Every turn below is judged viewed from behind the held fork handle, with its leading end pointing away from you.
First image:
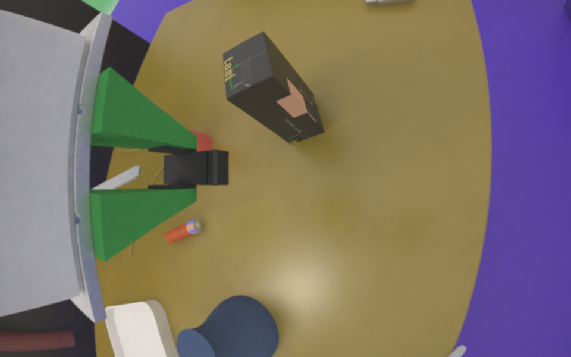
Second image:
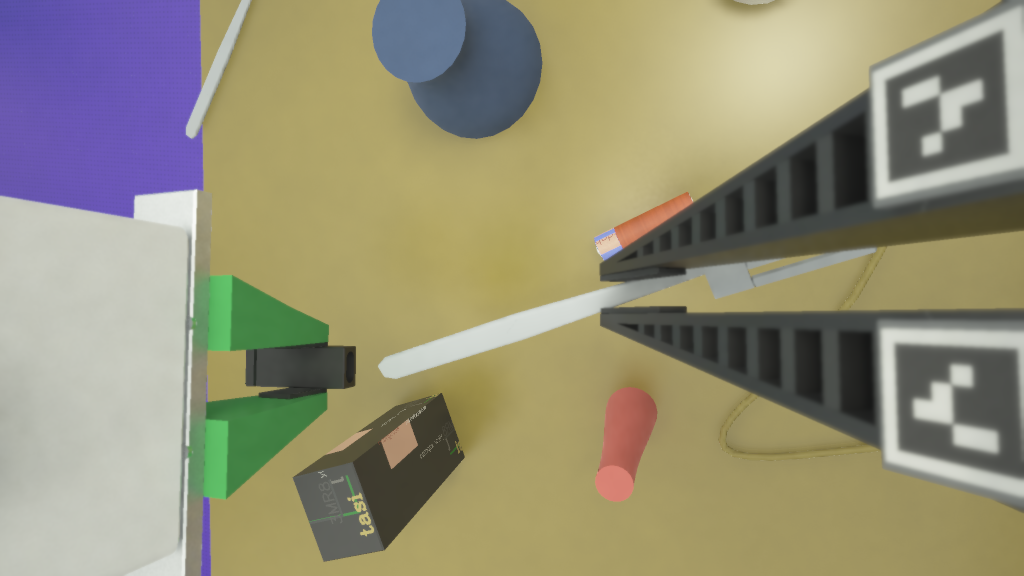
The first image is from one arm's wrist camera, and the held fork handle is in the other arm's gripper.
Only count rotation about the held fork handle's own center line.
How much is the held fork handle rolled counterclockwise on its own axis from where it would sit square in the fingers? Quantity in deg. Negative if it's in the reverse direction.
29.4
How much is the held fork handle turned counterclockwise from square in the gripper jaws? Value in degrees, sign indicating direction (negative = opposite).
29.4
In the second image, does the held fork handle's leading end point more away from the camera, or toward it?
Away
